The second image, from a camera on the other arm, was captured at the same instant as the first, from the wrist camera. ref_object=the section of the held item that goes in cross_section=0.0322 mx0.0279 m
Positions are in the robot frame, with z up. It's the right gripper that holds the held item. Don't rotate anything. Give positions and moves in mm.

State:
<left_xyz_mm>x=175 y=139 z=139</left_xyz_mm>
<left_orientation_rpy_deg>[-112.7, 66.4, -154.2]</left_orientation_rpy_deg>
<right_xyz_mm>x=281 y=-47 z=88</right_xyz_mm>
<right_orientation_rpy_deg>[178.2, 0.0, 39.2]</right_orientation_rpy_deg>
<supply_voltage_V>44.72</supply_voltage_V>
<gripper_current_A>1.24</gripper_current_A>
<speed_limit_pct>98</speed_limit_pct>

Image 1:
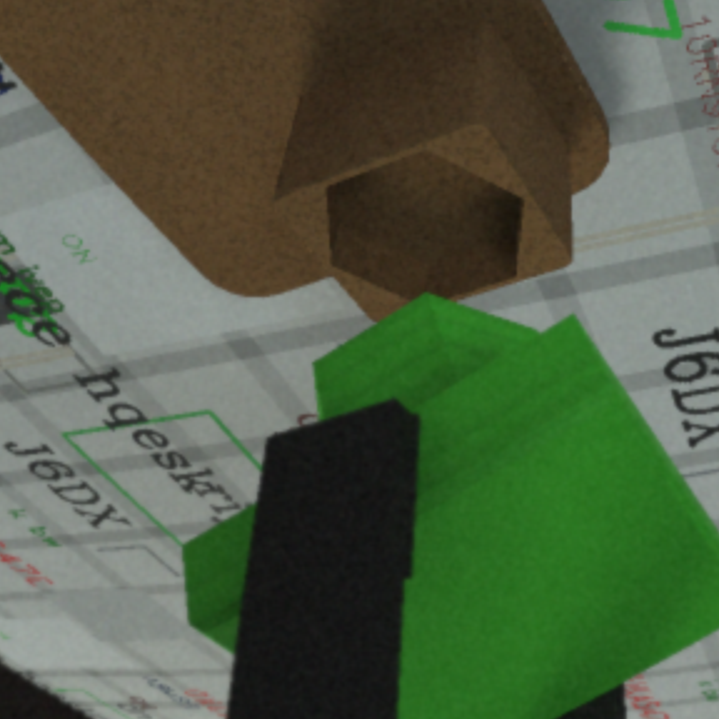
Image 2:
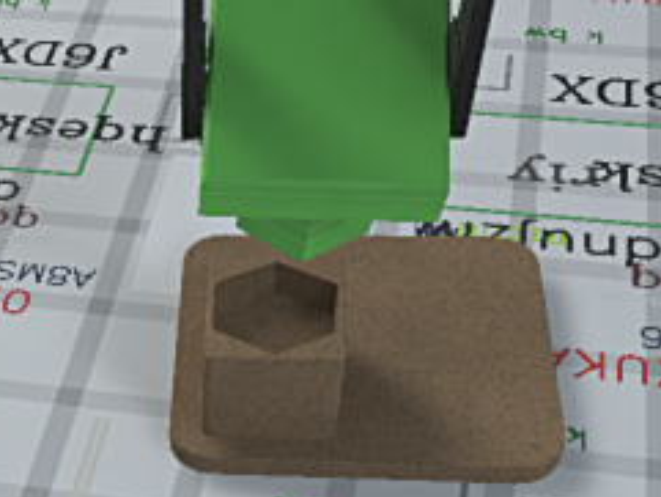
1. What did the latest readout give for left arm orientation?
[-112.7, 66.4, -154.2]
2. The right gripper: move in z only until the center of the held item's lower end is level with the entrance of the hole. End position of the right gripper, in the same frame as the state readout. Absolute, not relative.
x=281 y=-47 z=55
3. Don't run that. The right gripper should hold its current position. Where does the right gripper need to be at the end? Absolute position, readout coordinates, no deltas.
x=281 y=-47 z=88
